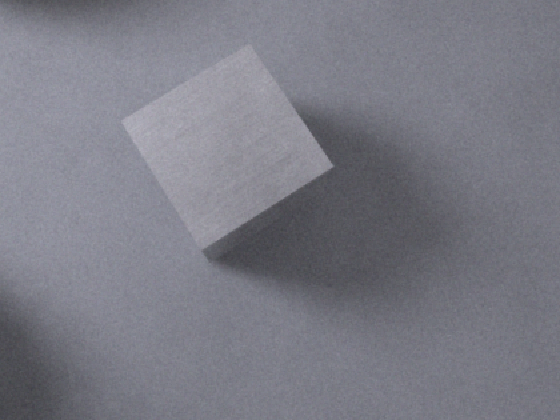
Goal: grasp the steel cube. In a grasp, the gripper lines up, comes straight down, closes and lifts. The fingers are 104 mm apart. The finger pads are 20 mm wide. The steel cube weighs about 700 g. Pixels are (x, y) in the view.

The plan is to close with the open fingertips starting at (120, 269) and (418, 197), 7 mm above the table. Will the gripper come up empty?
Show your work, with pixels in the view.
Way in: clear.
The fingers overlap it by 38 mm from their tips.
They meet a corner or a slope.
That's too steep for friction to hold.
Answer: Yes
